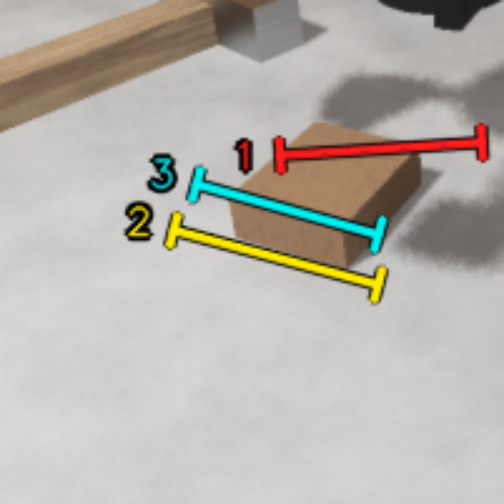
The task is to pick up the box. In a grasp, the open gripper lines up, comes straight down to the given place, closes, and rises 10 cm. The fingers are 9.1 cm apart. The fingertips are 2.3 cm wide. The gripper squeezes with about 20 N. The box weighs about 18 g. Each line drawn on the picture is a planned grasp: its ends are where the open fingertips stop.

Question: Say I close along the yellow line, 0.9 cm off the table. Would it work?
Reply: No.
